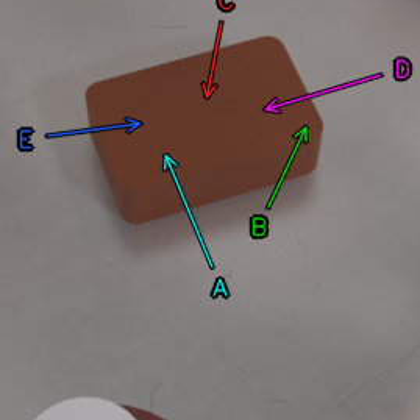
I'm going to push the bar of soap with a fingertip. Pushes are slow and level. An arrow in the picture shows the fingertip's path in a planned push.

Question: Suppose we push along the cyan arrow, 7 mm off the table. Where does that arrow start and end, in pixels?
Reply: From (212, 267) to (165, 155)

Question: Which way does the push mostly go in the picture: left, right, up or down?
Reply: up

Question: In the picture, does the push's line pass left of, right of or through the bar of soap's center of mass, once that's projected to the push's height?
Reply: Left of it

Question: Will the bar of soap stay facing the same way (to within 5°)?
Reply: No.
